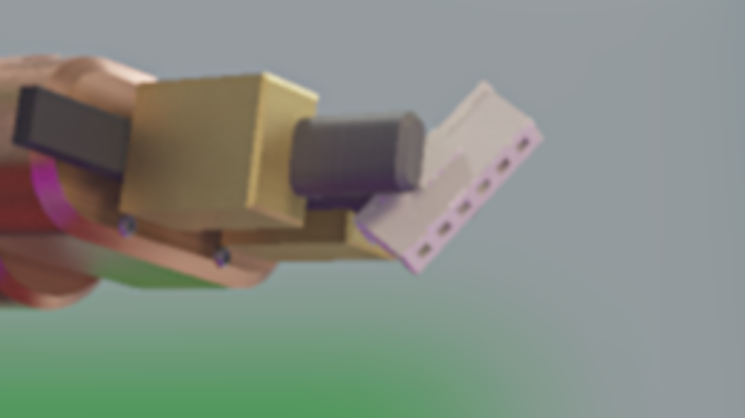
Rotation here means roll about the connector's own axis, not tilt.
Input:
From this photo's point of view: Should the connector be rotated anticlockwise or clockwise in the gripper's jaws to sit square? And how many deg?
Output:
Anticlockwise, 18.8°
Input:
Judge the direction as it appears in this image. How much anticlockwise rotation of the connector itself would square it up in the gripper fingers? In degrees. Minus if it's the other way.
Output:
18.8
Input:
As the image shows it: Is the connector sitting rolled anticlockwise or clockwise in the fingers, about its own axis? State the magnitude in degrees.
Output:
Clockwise, 18.8°
